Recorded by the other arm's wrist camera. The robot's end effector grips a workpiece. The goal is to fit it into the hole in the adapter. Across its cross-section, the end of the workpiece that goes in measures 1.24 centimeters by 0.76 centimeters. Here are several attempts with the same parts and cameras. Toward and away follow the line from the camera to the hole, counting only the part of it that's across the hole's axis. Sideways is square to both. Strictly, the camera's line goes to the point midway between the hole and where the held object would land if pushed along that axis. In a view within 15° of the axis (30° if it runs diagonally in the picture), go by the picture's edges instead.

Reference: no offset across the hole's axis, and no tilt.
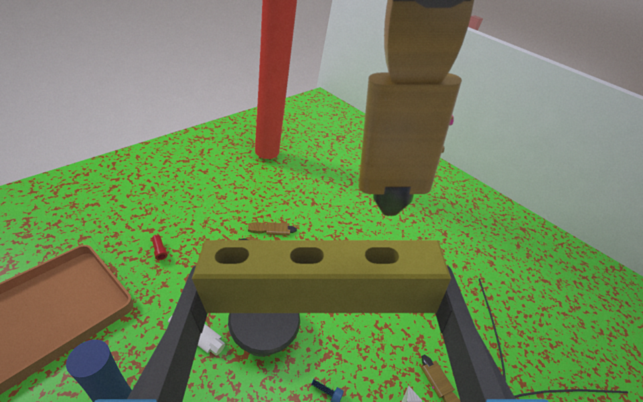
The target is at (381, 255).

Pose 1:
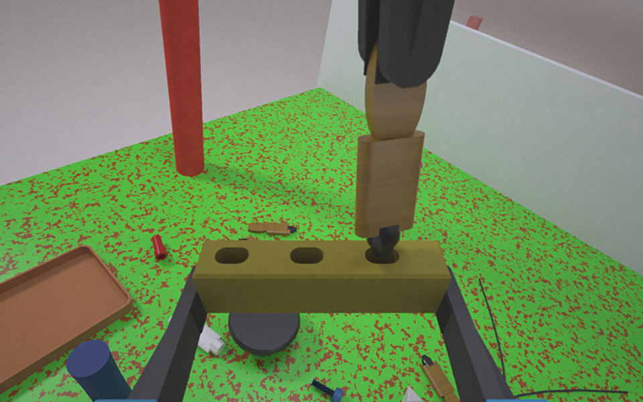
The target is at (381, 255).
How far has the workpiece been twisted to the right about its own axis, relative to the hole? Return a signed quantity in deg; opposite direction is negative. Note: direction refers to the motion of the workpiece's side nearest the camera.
18.2

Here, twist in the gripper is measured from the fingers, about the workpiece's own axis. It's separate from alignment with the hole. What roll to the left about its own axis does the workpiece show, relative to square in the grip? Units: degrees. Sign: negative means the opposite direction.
0.2

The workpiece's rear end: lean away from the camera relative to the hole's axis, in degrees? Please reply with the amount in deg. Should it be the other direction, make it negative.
13.6

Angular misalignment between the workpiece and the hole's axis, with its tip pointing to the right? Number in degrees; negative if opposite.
4.6

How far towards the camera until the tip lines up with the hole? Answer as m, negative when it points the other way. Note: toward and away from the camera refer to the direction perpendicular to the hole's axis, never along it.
0.000

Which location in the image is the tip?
(382, 253)

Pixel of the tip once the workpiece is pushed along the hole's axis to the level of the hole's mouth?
(381, 255)

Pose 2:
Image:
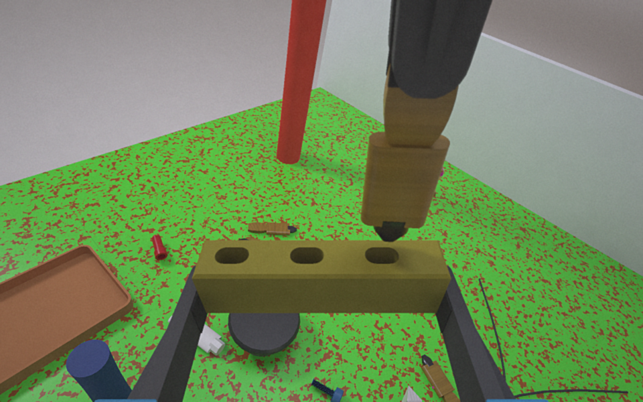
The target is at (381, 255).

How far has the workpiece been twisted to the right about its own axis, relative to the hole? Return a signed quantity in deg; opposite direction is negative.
-4.5

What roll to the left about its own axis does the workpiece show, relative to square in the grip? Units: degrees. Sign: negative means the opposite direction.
0.0

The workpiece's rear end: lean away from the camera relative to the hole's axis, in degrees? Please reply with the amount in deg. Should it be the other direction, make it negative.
-4.2

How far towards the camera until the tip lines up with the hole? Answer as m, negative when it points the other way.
0.005

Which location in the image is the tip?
(388, 238)

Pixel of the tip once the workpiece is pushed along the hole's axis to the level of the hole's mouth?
(386, 246)

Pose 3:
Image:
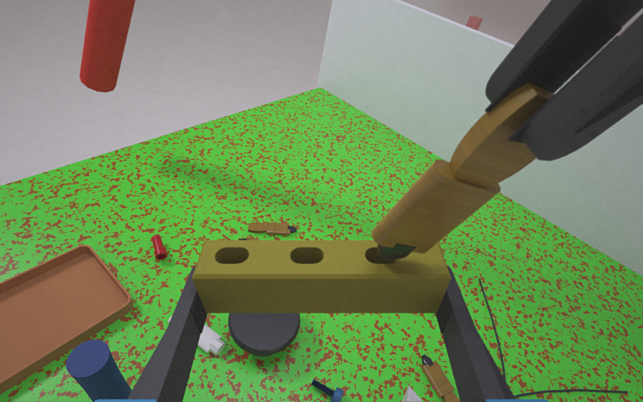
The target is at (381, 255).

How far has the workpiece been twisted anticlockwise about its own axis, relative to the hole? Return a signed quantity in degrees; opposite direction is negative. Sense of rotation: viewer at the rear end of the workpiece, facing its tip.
3.8

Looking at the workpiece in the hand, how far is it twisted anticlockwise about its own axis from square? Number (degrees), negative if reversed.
-15.8

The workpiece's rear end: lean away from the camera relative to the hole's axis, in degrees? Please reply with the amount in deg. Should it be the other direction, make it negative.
-0.8

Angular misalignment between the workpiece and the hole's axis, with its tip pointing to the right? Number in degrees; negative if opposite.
-23.7

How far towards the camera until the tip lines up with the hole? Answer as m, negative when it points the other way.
-0.002

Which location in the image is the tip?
(383, 256)

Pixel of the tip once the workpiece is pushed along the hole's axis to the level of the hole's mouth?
(382, 260)

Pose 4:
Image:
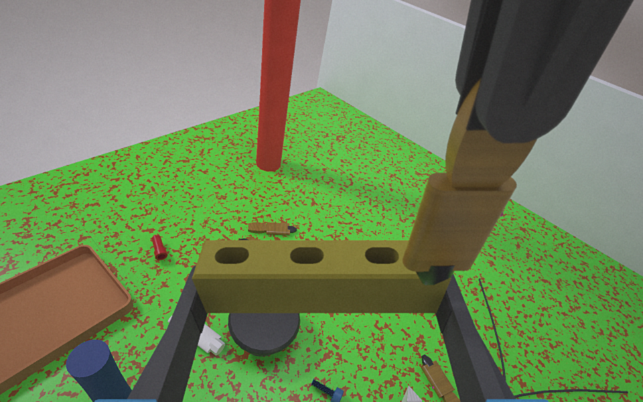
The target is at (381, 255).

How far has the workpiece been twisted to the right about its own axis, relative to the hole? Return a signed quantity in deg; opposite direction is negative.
2.1

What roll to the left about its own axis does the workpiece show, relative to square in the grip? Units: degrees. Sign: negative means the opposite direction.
0.0

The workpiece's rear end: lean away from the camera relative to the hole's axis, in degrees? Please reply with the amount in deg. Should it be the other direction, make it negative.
-1.0

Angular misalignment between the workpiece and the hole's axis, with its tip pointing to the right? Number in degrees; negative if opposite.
-2.1

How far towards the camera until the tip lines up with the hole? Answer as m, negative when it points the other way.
-0.006

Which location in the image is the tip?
(428, 281)

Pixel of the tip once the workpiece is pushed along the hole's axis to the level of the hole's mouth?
(427, 283)

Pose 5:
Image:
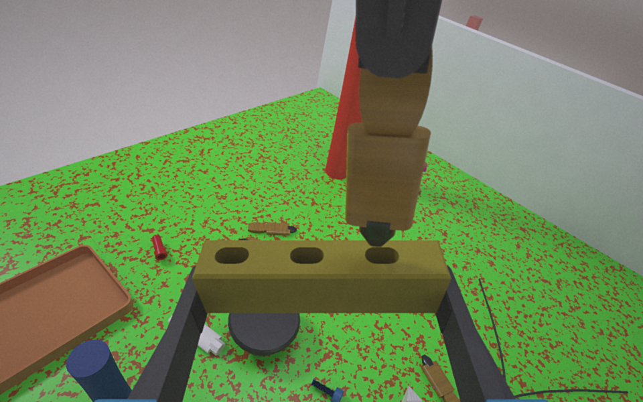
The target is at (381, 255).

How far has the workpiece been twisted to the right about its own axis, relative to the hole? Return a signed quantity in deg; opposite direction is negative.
-9.3

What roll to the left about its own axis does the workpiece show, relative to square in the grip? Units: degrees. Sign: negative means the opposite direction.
-6.7

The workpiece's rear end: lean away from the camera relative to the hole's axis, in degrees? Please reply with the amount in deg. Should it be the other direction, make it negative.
1.5

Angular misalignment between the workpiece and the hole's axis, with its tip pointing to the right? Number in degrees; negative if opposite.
1.8

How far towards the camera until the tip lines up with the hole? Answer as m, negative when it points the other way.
-0.001

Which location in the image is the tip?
(375, 243)

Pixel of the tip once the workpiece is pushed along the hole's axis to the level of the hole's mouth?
(373, 256)

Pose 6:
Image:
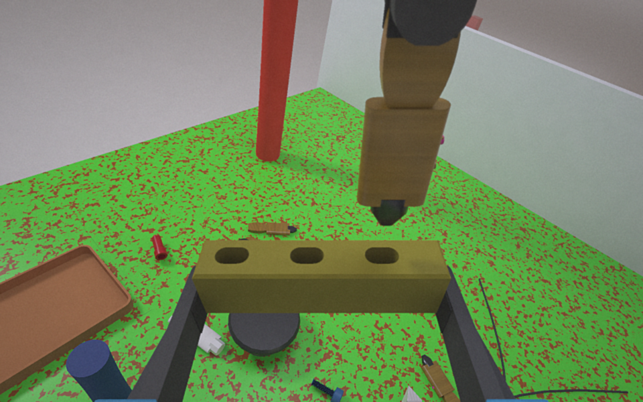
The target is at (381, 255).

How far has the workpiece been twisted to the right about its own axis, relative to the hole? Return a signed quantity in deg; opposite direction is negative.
0.0

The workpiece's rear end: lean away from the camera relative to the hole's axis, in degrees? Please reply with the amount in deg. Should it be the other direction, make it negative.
0.0

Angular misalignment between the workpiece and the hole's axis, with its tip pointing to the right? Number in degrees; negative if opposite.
0.0

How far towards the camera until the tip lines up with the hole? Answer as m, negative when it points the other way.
0.003

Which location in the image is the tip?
(386, 222)

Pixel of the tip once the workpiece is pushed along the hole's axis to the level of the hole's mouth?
(381, 249)

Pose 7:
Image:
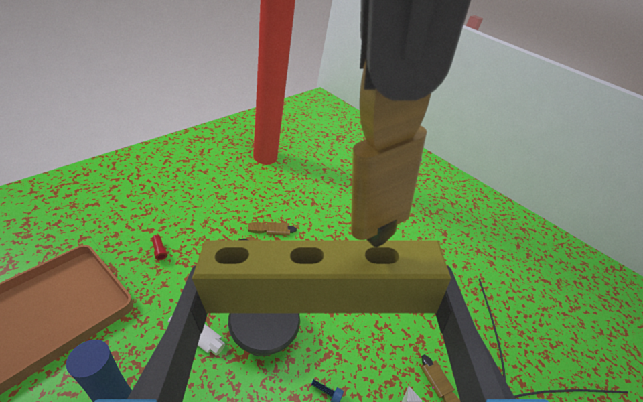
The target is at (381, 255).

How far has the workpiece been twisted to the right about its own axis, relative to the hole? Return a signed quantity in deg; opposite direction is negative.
27.9

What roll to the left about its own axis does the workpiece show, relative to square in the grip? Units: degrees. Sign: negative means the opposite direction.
-27.8

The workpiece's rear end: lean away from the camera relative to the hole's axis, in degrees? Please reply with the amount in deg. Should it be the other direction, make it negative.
-4.2

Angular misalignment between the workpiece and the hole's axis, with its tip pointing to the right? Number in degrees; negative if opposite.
1.6

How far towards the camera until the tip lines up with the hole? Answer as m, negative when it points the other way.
0.000

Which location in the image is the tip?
(378, 242)

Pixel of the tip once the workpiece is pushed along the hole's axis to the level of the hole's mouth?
(376, 254)
